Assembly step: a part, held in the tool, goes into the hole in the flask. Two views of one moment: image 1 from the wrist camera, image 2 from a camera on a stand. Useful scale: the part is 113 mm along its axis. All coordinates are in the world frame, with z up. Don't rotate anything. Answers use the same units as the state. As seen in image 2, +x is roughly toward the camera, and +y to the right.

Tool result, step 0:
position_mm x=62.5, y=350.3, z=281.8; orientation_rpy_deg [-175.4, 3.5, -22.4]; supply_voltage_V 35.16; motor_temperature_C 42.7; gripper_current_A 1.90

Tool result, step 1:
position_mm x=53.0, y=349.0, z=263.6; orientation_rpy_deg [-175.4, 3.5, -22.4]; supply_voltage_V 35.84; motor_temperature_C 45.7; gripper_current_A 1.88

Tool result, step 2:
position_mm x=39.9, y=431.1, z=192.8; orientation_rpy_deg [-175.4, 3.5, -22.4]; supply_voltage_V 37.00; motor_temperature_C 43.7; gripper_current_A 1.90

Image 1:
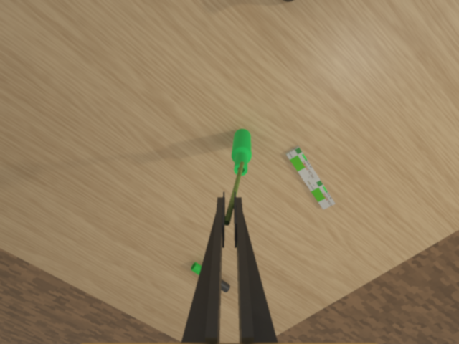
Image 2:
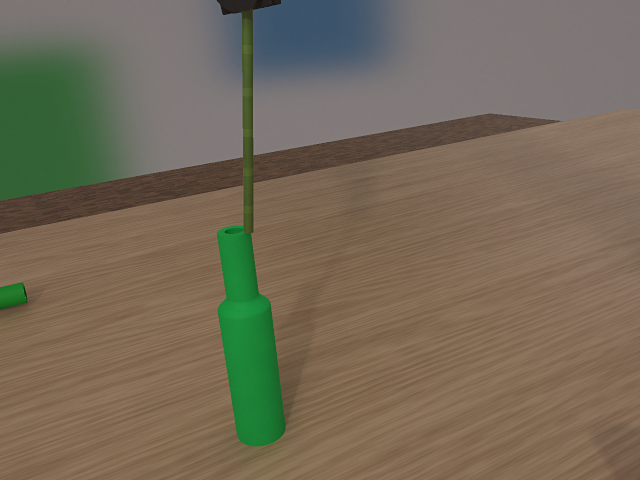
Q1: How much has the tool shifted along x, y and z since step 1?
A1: x=-13.1, y=82.1, z=-70.8
